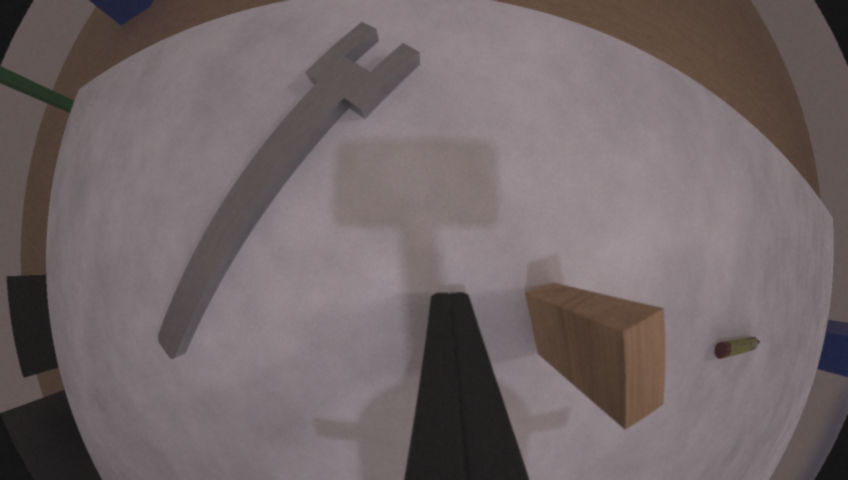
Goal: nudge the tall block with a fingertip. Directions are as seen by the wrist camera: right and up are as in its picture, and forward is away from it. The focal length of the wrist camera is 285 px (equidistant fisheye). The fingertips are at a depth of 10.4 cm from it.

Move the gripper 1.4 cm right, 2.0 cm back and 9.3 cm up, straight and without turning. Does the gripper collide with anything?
No.

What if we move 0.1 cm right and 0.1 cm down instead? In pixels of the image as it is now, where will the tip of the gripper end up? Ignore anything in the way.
[452, 301]

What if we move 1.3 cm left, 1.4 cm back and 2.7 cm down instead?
[412, 381]

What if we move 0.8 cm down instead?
[448, 318]

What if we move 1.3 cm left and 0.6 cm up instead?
[413, 281]

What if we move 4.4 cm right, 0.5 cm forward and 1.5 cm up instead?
[553, 256]
